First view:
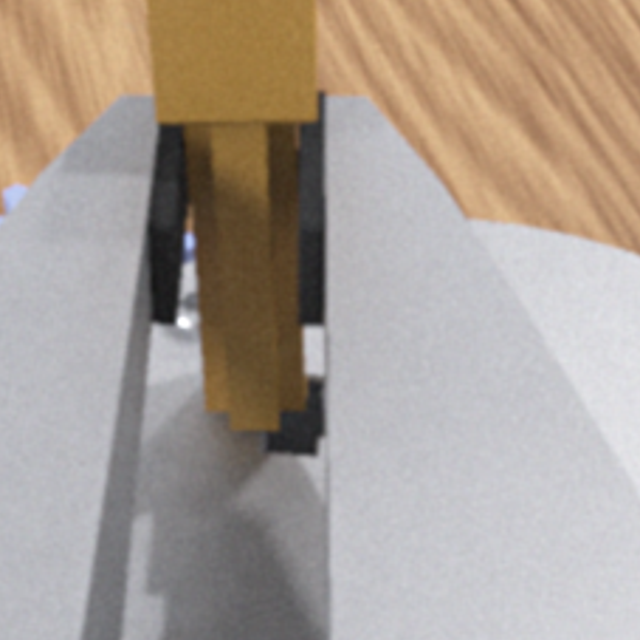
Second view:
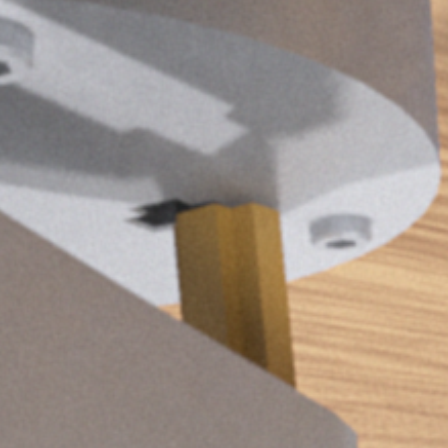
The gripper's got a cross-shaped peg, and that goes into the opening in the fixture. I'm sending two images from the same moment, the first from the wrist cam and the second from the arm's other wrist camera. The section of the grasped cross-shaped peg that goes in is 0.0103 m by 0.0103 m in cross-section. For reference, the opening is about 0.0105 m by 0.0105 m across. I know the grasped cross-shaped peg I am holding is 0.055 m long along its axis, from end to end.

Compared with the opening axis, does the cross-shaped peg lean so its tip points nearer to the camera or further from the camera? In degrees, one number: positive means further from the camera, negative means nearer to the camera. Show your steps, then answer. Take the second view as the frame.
If it were straight, the cross-shaped peg would be seen about 73° from end-on
It's seen about 74° from end-on
Its tail end leans 74 - 73 = 1° further from the camera, so its tip points nearer to the camera
Answer: -1
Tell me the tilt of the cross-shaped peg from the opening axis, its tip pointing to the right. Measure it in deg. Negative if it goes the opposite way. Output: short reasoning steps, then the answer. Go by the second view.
Tip at x=225, y=218
10 mm back along its center line: x=234, y=313
If it were straight, that would be at x=230, y=313
The difference has a component of 4.7 px to the right
At about 9.69 px/mm, that's 4.7 / 9.69 = 0.5 mm
Its tail end leans asin(0.5 / 10) = 3° that way, so its tip points to the left
Answer: -3
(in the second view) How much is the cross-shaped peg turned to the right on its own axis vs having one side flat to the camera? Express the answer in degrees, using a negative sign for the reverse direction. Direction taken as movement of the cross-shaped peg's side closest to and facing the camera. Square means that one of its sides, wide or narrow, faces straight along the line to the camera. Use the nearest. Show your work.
Across its tip, its midline runs from x=187, y=229 to x=266, y=206
Square to the camera, that would run from x=176, y=222 to x=275, y=214
So it's rolled about 35° to the left
Answer: -35
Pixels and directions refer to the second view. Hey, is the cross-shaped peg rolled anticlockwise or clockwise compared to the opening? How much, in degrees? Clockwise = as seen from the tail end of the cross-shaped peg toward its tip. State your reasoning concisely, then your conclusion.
Across its tip, its midline runs from x=187, y=229 to x=266, y=206
Matched to the opening, that would run from x=184, y=228 to x=268, y=207
So it's rolled about 5° anticlockwise
Answer: anticlockwise, 5°
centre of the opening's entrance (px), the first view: x=294, y=413
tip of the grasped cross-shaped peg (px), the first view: x=255, y=394
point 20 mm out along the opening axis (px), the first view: x=294, y=264
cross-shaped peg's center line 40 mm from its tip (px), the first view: x=238, y=68
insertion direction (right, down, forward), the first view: [0.02, 0.84, 0.55]
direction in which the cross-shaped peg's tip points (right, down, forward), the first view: [0.05, 0.86, 0.51]
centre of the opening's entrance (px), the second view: x=182, y=217
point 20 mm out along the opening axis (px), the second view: x=190, y=408
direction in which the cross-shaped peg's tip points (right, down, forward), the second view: [-0.10, -0.99, 0.06]
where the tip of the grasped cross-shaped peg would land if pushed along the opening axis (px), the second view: x=225, y=214
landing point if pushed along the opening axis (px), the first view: x=255, y=397
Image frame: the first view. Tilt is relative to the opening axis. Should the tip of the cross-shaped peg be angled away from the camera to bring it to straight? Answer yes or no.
yes
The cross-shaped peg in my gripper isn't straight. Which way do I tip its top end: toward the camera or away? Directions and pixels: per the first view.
Toward the camera.
